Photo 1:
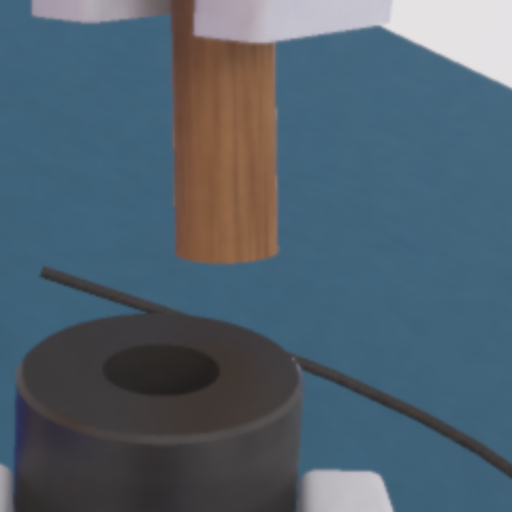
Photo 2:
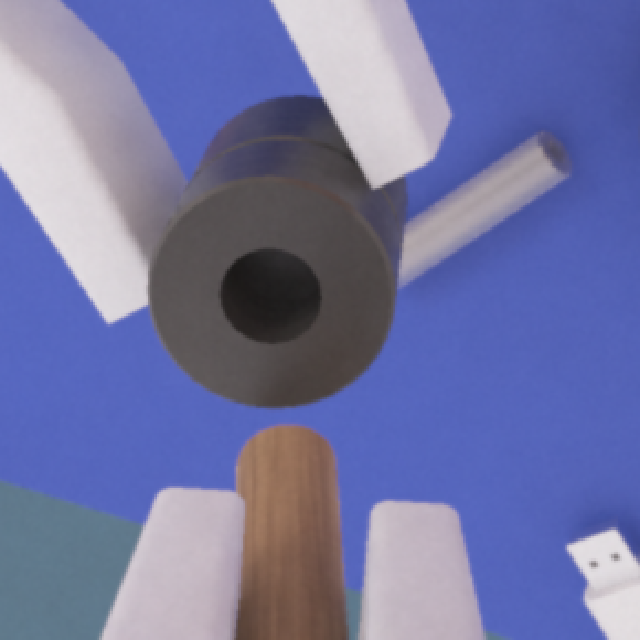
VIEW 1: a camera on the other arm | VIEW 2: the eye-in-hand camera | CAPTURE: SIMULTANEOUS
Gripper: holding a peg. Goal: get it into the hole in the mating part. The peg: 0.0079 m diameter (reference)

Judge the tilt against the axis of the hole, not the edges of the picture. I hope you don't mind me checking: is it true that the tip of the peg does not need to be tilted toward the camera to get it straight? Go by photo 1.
Yes
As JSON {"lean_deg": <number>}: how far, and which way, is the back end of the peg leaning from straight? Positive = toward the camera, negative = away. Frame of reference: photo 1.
{"lean_deg": -9.0}
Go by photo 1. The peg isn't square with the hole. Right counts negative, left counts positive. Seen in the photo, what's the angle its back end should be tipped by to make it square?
-3.6°
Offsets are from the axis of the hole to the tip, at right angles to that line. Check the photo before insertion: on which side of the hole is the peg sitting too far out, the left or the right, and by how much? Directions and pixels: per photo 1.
The right, 4 mm
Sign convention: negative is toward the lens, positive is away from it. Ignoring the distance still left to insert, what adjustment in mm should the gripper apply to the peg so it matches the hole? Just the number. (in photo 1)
-12
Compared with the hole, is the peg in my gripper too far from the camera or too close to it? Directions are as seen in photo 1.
It's too far from the camera.
